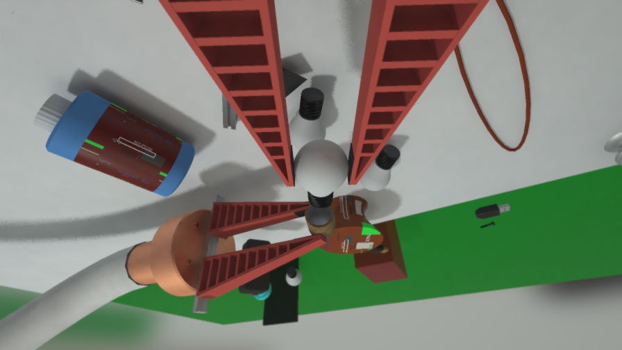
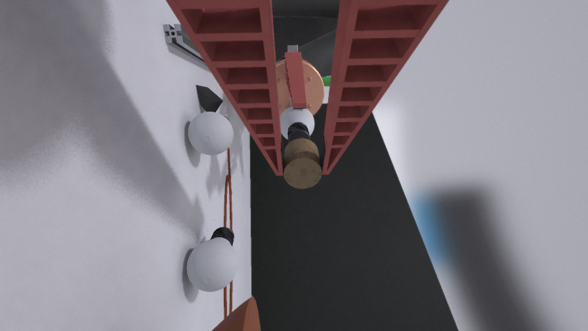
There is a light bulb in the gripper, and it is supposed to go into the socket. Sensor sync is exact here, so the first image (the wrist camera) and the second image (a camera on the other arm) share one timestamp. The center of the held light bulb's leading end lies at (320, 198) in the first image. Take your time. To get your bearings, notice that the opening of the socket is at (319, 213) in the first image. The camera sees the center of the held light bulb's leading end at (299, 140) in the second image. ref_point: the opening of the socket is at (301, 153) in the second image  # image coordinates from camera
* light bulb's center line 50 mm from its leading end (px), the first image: (321, 151)
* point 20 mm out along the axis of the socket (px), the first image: (317, 201)
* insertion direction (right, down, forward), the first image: [0.10, 0.54, 0.84]
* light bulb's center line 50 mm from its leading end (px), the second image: (295, 119)
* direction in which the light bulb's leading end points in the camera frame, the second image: [0.04, 0.48, -0.88]
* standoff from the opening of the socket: 22.5 mm
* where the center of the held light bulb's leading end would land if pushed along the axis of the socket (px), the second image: (300, 156)
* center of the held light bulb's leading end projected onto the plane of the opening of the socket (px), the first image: (322, 212)
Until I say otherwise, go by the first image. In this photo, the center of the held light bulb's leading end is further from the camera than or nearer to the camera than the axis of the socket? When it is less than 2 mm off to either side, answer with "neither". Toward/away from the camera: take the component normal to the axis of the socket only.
neither
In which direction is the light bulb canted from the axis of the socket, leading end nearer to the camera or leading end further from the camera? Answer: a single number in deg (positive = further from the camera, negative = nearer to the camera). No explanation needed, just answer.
-1
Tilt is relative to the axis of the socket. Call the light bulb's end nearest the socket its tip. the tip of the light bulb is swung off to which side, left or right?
left
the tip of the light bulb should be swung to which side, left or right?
right
